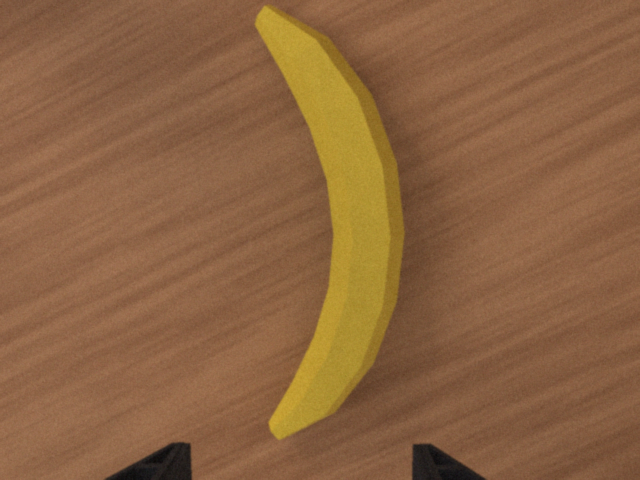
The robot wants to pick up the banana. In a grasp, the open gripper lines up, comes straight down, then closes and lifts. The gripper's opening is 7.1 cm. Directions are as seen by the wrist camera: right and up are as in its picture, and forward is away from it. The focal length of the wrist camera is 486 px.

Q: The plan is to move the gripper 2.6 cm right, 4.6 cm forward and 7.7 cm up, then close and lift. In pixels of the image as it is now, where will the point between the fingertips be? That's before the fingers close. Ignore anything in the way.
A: [367, 230]

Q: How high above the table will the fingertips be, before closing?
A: 0.9 cm

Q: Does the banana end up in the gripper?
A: Yes

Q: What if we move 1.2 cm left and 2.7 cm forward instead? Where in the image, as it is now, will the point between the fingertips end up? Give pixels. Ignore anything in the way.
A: [272, 433]

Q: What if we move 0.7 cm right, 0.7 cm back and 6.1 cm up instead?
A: [322, 280]
